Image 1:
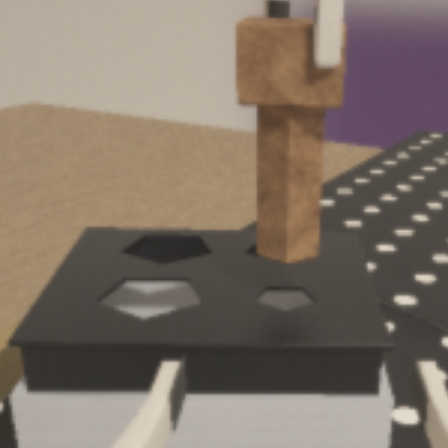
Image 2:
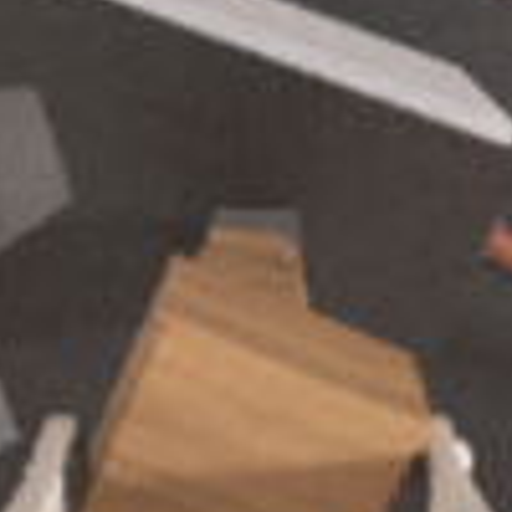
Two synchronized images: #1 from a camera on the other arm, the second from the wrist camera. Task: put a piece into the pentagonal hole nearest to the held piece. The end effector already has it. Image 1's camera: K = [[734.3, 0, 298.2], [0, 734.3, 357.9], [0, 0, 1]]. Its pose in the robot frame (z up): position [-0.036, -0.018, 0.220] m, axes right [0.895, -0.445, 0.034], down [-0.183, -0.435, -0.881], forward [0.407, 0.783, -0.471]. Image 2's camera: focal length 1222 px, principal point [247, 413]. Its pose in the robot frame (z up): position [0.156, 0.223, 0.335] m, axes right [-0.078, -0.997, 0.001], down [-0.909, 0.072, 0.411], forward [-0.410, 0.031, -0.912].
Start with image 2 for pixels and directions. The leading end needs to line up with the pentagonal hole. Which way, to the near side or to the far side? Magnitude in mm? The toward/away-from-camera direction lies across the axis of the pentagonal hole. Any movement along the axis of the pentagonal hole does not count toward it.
1.2 mm to the far side
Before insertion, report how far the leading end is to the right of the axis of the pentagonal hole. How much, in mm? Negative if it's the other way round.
-1.6
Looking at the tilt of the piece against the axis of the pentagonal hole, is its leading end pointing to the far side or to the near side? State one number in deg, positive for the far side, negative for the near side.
0
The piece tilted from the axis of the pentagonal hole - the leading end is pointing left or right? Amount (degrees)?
1° right
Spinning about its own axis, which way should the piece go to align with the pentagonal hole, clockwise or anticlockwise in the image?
It should go anticlockwise.
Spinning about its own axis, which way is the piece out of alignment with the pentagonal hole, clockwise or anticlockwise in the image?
It's out clockwise.
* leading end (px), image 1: [287, 254]
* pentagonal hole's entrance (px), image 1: [285, 296]
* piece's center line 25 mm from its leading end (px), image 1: [289, 191]
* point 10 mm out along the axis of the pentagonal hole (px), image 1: [285, 273]
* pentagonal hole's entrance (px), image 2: [254, 261]
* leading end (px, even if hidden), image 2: [246, 283]
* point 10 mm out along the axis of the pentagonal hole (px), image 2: [254, 277]
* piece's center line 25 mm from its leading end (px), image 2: [244, 330]
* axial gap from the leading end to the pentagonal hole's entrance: 17.3 mm
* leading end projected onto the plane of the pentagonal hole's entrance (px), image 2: [246, 255]
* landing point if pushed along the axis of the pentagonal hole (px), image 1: [286, 295]
